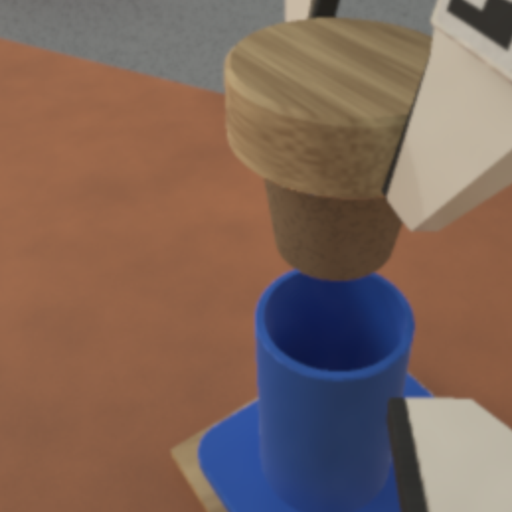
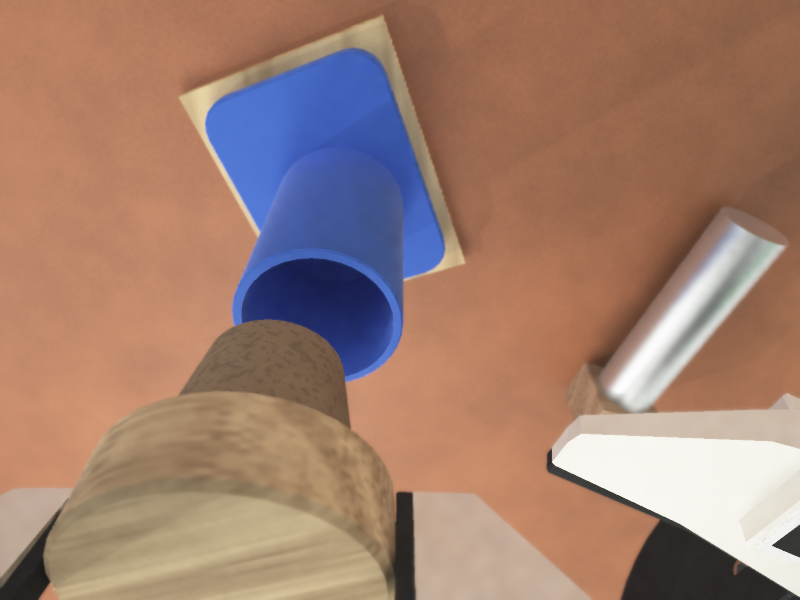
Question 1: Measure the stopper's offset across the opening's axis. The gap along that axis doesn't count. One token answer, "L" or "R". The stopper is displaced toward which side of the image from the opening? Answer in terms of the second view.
L
